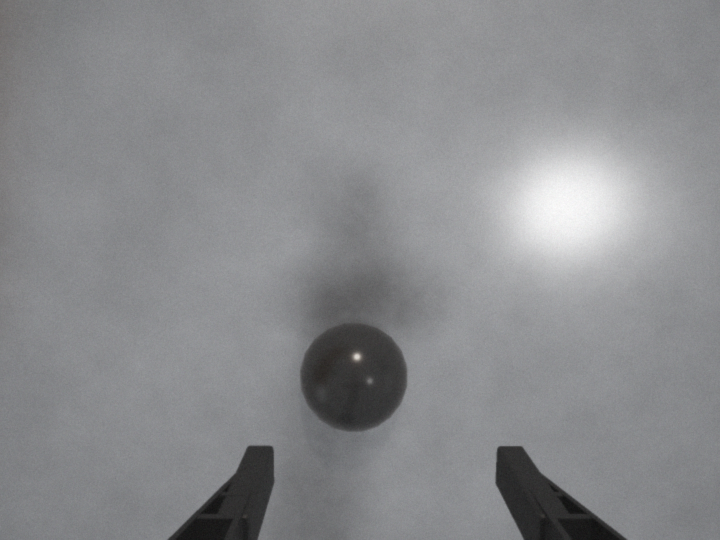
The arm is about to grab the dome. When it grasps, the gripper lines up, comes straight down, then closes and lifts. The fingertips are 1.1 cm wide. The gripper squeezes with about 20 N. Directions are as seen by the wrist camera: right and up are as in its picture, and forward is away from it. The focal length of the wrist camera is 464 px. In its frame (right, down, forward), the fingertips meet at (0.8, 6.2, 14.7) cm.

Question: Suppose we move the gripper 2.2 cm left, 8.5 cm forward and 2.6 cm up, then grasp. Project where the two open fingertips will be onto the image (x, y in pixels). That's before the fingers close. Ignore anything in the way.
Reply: (261, 340) and (402, 341)

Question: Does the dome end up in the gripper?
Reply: No

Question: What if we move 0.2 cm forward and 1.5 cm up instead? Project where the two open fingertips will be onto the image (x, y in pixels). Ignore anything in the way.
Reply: (275, 416) and (493, 417)

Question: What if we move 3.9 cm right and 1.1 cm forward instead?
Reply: (395, 451) and (601, 452)

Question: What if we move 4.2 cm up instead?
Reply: (274, 332) and (495, 333)

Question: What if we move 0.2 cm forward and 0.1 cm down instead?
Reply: (275, 466) and (493, 466)
